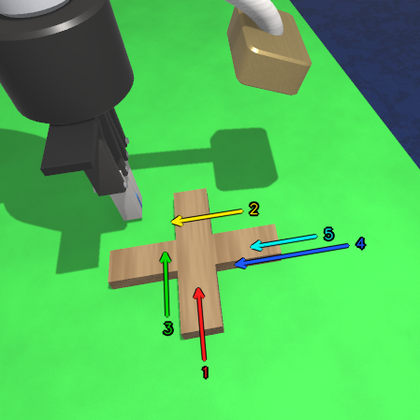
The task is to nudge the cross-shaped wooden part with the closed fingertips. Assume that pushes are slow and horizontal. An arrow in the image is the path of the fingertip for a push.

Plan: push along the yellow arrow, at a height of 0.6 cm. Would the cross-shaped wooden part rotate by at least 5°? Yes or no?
Yes
